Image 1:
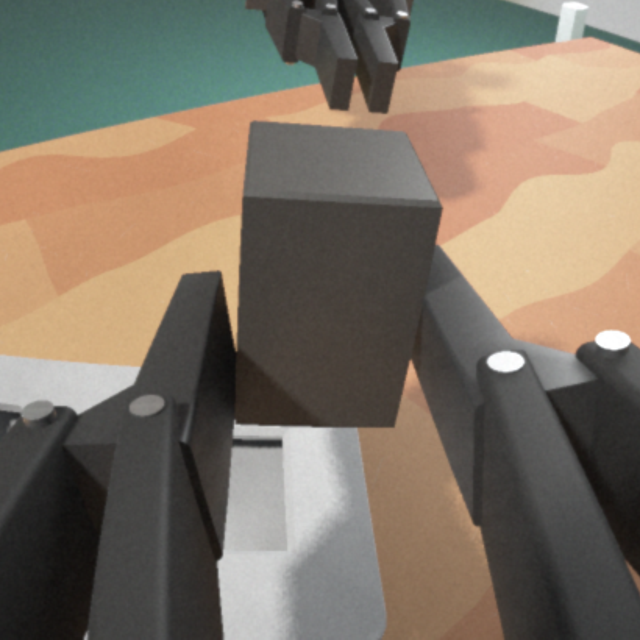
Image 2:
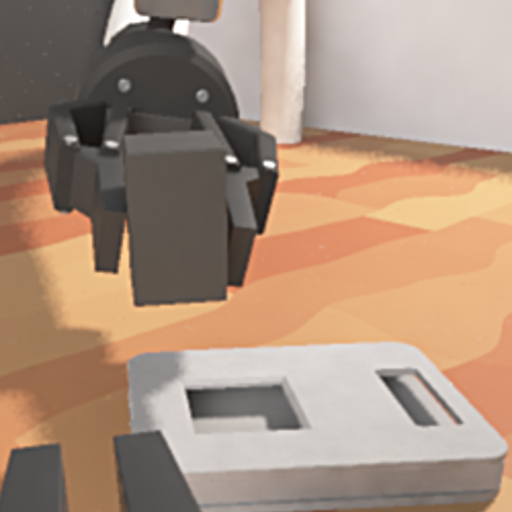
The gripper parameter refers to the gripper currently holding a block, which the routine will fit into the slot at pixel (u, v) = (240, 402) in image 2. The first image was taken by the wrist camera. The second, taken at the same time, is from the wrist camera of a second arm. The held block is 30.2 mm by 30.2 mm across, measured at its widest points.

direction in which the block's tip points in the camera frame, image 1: [-0.12, 0.91, 0.40]
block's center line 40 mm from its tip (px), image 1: (330, 206)
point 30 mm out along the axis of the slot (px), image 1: (204, 406)
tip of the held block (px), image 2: (176, 288)
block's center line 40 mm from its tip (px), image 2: (172, 171)
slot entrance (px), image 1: (211, 485)

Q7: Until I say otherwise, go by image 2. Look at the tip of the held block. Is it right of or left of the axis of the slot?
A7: left

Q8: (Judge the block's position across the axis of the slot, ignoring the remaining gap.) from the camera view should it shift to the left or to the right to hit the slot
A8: to the right

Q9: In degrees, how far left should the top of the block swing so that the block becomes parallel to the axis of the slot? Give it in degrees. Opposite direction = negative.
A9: -1

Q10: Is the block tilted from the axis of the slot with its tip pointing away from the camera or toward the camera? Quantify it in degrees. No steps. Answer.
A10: away, 2°
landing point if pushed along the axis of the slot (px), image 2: (176, 401)
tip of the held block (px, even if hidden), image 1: (310, 376)
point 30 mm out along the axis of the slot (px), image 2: (243, 325)
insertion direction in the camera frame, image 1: [-0.10, 0.90, 0.43]
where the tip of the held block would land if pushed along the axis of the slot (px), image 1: (301, 496)
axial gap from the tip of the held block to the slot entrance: 43.3 mm
